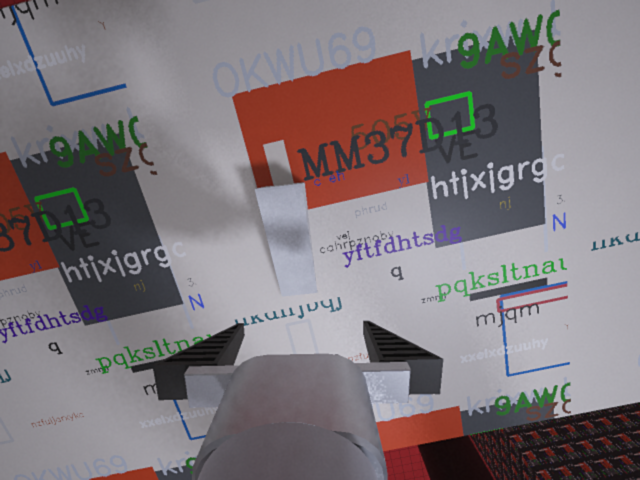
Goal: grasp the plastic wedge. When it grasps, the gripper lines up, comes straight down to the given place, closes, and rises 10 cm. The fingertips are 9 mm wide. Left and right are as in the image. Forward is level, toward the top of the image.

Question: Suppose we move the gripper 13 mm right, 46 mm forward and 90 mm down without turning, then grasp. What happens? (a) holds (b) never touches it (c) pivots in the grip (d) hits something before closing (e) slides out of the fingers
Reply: d

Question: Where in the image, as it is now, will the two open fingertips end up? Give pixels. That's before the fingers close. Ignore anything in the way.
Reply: [281, 229] and [362, 228]

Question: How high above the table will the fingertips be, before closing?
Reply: 20 mm

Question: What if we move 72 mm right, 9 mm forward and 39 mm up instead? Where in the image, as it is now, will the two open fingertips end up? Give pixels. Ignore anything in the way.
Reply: [372, 354] and [525, 351]

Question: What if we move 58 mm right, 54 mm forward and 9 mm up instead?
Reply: [339, 248] and [473, 246]
